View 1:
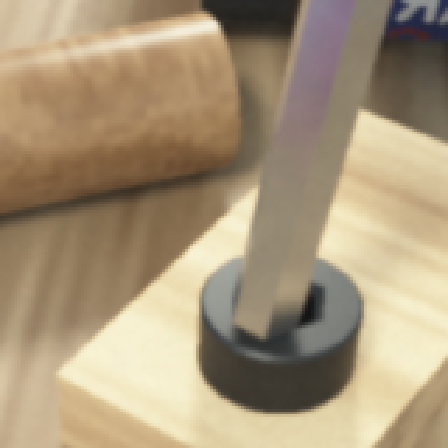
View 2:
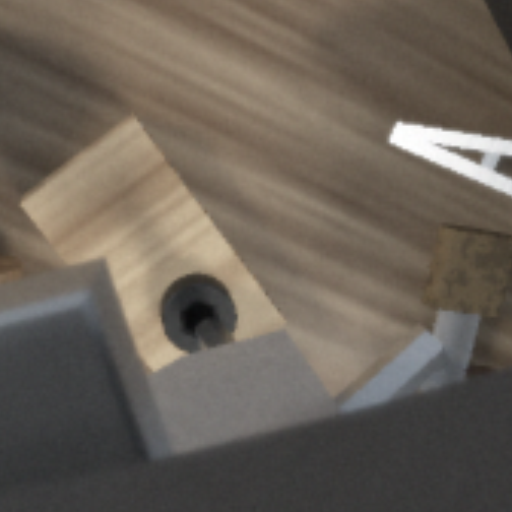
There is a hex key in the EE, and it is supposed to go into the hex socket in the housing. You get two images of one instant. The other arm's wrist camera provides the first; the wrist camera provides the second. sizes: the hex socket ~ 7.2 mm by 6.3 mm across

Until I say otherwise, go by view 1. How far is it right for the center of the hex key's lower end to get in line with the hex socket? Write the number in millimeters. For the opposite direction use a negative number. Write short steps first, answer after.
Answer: Leading end at [263, 316], hex socket at [281, 300]
Gap along the axis ≈ 0.5 mm
Pushed straight in, it lands at [263, 320]
Its miss has a component of 16.5 px left
Scale that way ≈ 10.87 px/mm
Offset = 16.5 / 10.87 = 1.5 mm
Answer: 1.5
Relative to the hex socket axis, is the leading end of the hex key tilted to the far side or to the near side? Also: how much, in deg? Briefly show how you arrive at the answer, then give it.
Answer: If it were straight, the hex key would be seen about 47° from end-on
It's seen about 46° from end-on
Its back end leans 47 - 46 = 1° to the near side, so its leading end points to the far side
Answer: 1° to the far side
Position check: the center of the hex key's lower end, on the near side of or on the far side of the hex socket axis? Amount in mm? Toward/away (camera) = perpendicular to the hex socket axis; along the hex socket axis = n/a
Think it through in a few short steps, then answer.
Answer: View 1: leading end at [263, 316], hex socket at [281, 300]
View 2: leading end at [209, 332], hex socket at [199, 319]
Let g be the gap along the axis, d the offset away from view 1's camera, and s the offset to the right in view 1
s ≈ -1.5 mm
In view 1 it looks -1.6 mm out along the axis: 0.74 g + 0.67 d + 0.01 s = -1.6
In view 2 it looks 3.0 mm out along the axis: 0.35 g - 0.62 d - 0.71 s = 3.0
Solving: g = 0.5 mm, d = -2.9 mm
Answer: 2.9 mm to the near side
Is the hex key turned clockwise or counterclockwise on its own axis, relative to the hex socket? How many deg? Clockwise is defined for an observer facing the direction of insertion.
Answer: 4° counterclockwise
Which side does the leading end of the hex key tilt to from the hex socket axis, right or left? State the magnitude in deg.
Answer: 7° left
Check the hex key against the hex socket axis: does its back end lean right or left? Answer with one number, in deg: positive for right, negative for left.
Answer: 7
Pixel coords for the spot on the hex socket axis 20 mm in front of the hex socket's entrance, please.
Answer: [302, 116]
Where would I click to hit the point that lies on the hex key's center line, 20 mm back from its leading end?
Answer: [310, 137]
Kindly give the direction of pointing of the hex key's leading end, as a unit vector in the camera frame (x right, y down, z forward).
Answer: [-0.10, 0.59, 0.80]
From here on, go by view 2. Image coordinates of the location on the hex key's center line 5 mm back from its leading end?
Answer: [213, 338]
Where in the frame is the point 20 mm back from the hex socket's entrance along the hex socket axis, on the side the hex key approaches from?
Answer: [210, 356]
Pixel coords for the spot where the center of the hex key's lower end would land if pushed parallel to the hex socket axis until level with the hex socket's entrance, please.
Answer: [209, 331]
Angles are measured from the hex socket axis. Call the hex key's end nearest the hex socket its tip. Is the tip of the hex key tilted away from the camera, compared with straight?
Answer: Yes
